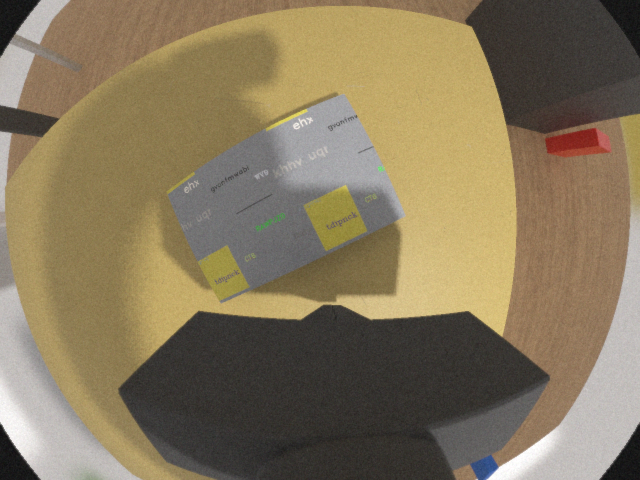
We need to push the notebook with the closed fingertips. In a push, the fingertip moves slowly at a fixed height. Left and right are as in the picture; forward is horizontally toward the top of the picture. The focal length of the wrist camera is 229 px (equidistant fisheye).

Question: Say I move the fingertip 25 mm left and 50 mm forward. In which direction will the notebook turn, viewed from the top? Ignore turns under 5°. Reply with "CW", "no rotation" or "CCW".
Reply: no rotation

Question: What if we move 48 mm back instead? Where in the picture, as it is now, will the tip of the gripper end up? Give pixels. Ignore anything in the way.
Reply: [330, 361]
